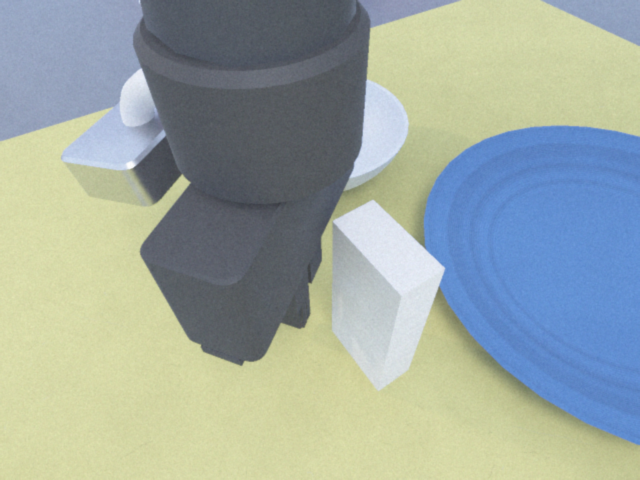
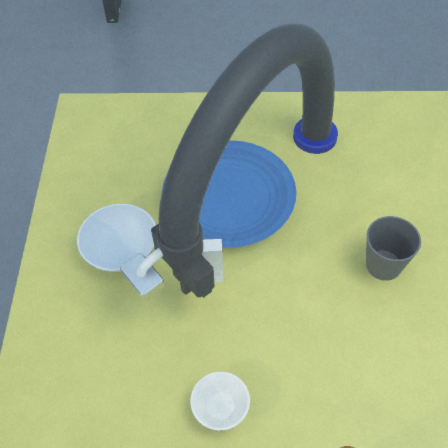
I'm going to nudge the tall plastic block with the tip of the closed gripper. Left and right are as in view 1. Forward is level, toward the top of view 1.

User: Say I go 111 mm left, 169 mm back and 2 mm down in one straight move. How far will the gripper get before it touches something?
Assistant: About 163 mm
